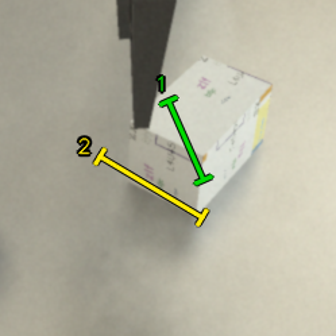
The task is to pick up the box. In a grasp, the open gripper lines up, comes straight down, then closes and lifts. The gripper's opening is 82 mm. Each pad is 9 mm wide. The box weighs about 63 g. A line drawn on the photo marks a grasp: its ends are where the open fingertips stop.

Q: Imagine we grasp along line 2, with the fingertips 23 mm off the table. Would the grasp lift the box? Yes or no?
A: No
